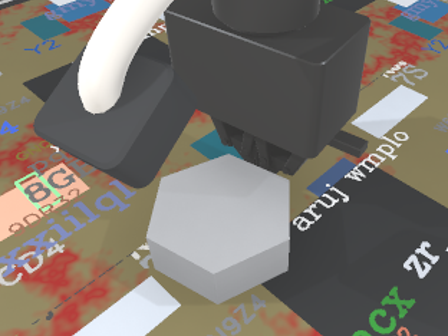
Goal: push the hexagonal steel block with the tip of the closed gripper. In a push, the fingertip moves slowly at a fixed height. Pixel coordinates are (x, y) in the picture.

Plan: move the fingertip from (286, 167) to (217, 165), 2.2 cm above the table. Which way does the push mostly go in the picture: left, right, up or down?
left

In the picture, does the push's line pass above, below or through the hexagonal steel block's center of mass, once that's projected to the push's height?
Above it

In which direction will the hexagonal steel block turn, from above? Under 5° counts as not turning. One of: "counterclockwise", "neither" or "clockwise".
counterclockwise
